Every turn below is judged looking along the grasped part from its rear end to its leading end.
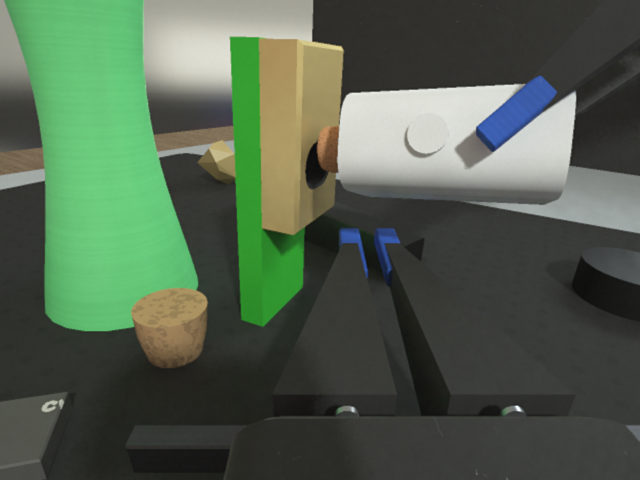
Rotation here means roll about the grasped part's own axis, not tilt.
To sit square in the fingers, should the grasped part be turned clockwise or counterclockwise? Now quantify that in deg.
0 deg
